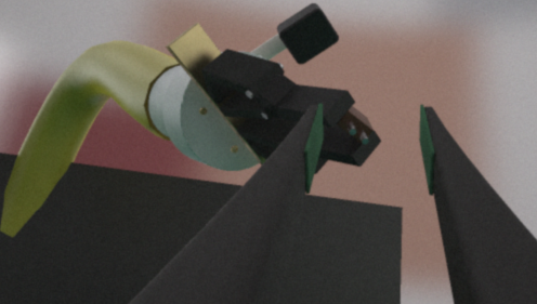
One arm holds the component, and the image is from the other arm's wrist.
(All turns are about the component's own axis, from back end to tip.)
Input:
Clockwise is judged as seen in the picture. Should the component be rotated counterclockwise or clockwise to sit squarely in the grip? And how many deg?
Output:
Clockwise, 16°
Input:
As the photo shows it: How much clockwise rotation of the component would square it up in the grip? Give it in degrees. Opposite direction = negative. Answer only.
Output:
16
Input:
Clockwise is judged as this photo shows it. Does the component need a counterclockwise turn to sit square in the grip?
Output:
No
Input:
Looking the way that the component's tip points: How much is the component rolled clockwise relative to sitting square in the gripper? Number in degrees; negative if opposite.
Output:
16
